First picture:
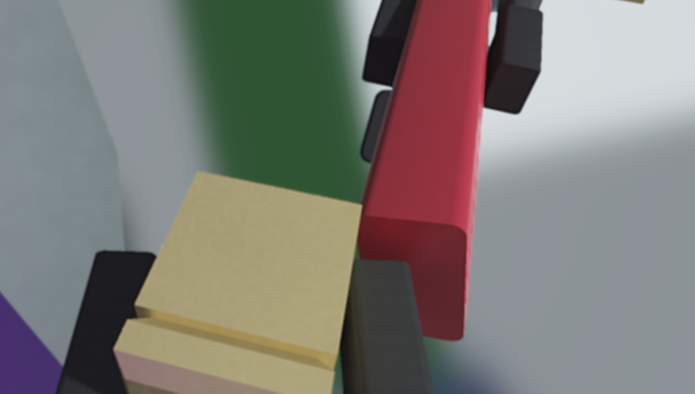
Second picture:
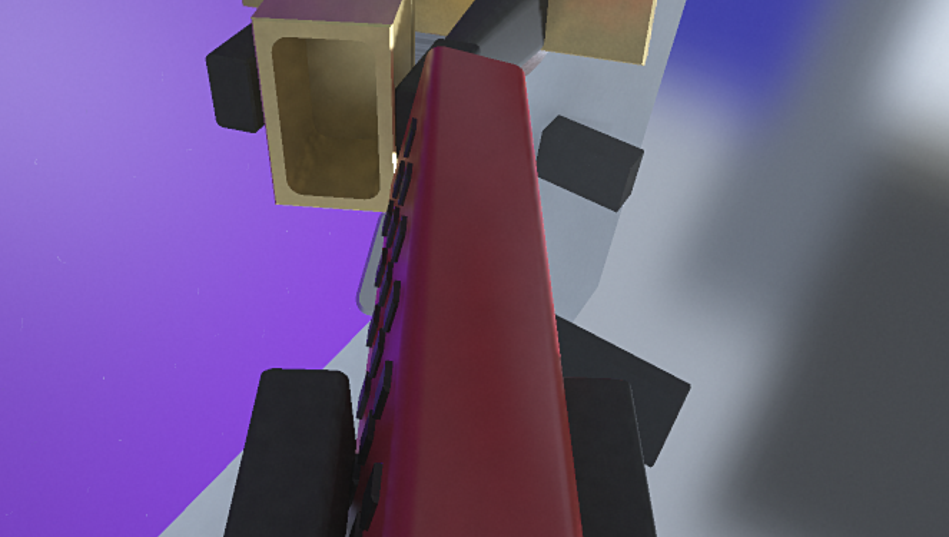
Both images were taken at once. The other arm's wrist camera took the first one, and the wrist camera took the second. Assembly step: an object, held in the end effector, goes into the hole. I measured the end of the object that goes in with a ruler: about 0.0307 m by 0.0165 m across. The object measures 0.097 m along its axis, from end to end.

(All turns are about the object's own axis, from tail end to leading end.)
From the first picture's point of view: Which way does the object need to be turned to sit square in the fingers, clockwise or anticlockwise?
clockwise

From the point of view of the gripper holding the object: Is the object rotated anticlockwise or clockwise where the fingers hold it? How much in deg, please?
clockwise, 14.1 deg

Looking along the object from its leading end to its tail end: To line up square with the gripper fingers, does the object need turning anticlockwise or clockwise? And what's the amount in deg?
clockwise, 14.1 deg
